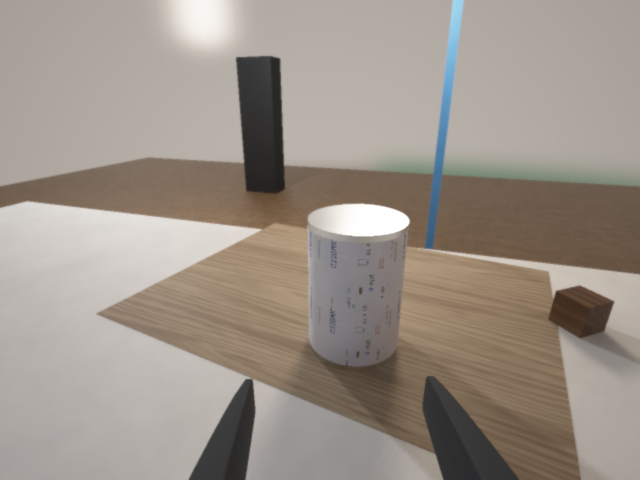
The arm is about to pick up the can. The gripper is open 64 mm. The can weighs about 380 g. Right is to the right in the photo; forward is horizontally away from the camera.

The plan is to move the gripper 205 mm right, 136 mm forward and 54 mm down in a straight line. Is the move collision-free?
Yes.
